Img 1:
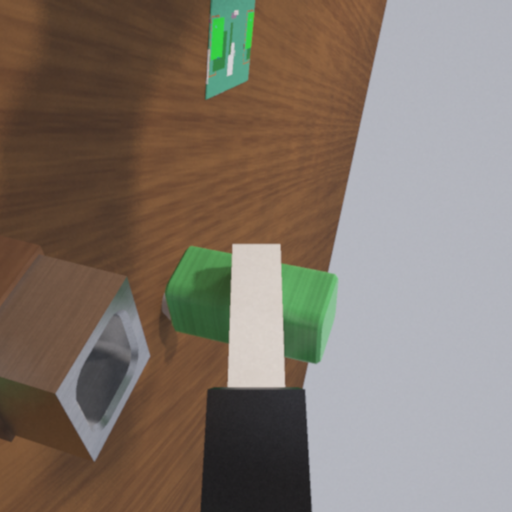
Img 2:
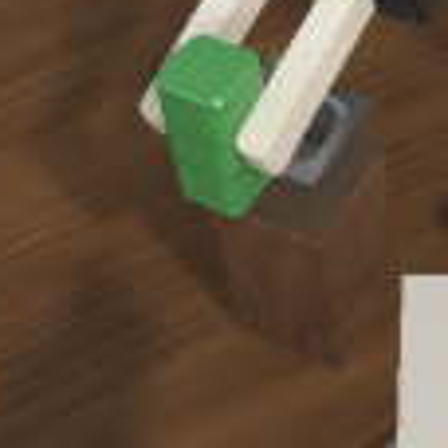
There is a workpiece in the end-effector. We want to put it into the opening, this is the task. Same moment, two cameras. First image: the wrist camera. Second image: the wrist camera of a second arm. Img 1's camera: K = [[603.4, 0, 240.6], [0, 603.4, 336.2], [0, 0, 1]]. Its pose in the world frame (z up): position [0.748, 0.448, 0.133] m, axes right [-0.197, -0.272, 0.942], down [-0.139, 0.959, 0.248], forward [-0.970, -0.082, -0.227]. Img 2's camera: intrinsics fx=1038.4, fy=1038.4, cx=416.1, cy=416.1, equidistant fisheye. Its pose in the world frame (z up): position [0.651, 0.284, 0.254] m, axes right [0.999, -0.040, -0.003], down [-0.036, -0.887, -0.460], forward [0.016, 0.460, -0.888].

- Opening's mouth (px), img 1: (110, 371)
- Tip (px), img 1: (181, 288)
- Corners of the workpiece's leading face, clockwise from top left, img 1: (188, 244), (196, 287), (173, 331), (163, 290)
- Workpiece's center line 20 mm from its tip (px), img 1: (262, 306)
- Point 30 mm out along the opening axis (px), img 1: (242, 410)
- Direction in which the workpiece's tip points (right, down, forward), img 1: [-0.94, -0.22, 0.25]
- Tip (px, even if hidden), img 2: (228, 182)
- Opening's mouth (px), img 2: (288, 121)
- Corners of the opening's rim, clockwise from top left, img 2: (273, 80), (348, 106), (304, 165), (226, 137)
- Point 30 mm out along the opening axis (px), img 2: (274, 24)
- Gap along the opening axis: 0.0059 m
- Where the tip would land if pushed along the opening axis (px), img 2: (232, 199)
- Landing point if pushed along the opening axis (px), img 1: (158, 282)

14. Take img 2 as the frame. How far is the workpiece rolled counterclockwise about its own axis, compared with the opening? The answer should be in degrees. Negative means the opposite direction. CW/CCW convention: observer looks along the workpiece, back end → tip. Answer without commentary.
-1

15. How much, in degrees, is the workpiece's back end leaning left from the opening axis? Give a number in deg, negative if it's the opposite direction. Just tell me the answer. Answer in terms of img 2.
-1

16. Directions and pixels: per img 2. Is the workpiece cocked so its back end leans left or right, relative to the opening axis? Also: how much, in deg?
1° right

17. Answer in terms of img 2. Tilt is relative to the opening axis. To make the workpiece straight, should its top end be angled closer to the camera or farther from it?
It should be angled farther from the camera.

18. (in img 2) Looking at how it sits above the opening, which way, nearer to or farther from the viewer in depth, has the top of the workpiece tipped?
Toward the viewer

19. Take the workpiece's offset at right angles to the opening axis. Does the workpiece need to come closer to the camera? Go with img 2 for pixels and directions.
No.
